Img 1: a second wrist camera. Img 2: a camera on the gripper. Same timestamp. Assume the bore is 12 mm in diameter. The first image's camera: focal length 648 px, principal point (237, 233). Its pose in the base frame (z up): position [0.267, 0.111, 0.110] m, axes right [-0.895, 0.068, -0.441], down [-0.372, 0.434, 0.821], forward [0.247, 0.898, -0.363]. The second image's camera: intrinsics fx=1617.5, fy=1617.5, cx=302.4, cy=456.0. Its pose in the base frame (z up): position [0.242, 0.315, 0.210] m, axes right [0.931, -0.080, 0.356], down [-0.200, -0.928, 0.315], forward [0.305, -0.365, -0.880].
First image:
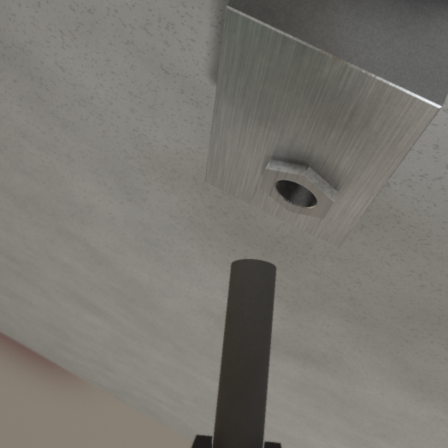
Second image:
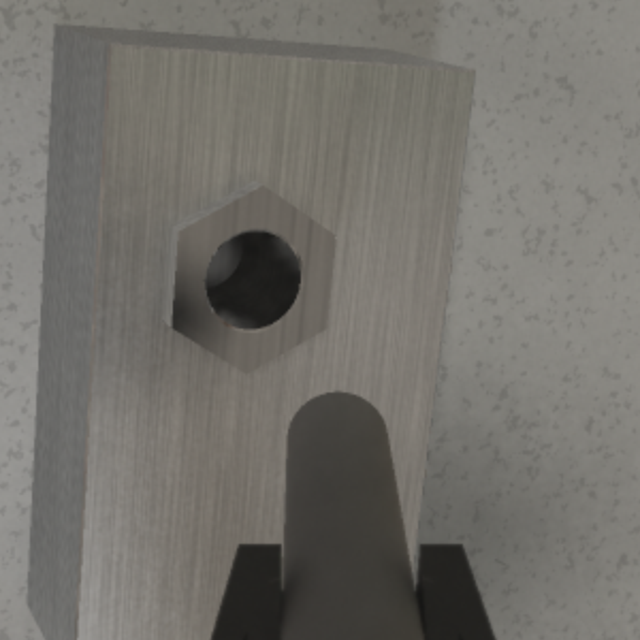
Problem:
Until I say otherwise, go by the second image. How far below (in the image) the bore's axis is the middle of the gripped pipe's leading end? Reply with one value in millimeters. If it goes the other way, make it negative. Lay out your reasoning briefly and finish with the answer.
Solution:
Tip at (337, 440), bore at (254, 281)
Gap along the axis ≈ 27.6 mm
Pushed straight in, it lands at (252, 371)
Its miss has a component of 89.4 px toward the bottom of the picture
Scale that way ≈ 8.04 px/mm
Offset = 89.4 / 8.04 = 11.1 mm
=> 11.1
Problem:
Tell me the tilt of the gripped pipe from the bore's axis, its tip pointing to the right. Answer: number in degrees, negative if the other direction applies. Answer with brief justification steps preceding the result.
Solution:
Tip at (337, 440)
30 mm back along its center line: (344, 538)
If it were straight, that would be at (462, 542)
The difference has a component of 109.9 px to the left
At about 10.31 px/mm, that's 109.9 / 10.31 = 10.7 mm
Its tail end leans asin(10.7 / 30) = 21° that way, so its tip points to the right
=> 21
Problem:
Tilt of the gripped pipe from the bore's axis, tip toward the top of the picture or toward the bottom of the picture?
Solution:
down
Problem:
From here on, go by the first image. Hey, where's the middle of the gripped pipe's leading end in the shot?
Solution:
(253, 266)
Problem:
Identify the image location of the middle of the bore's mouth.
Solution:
(295, 194)
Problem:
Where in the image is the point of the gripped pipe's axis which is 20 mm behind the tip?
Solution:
(246, 350)
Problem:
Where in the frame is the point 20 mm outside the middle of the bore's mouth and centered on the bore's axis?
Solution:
(263, 256)
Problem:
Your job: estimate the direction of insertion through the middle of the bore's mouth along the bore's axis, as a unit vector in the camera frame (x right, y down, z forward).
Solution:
[0.44, -0.82, 0.36]
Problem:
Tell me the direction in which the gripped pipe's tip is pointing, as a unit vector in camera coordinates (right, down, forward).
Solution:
[0.09, -0.93, 0.36]
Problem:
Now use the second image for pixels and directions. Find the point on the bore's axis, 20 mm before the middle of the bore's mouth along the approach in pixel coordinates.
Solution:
(315, 322)
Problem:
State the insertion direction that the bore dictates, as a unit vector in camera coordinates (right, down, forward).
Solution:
[-0.36, -0.32, 0.88]
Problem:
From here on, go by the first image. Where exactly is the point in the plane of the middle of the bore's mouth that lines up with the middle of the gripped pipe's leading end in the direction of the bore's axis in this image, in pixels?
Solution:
(300, 175)
